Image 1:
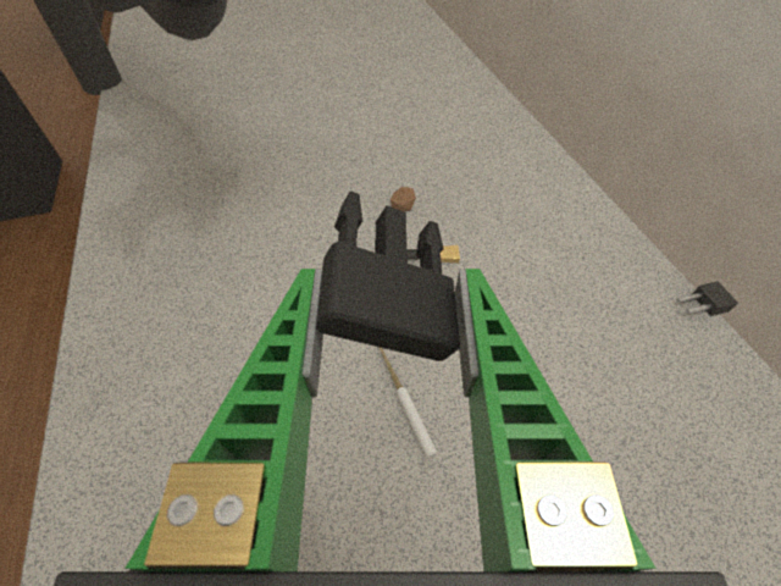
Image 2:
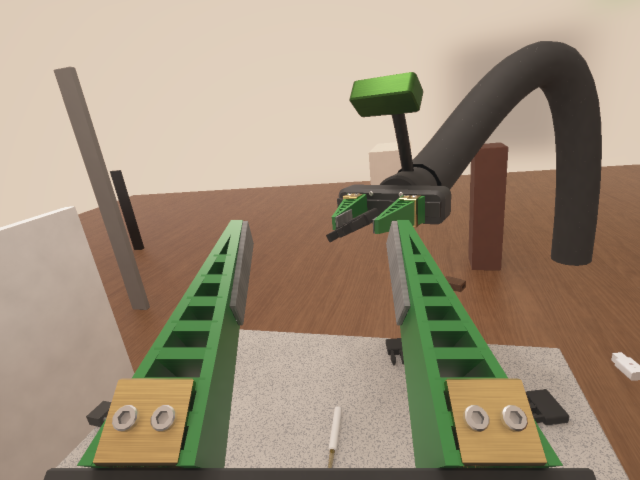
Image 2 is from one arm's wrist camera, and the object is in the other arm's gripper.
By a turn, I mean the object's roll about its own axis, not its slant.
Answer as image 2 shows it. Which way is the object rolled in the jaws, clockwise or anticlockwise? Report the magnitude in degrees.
anticlockwise, 26.8°
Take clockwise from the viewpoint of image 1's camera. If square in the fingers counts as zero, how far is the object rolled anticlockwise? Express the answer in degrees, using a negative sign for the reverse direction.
-26.8
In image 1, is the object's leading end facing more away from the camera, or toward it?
away
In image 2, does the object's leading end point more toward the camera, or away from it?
toward
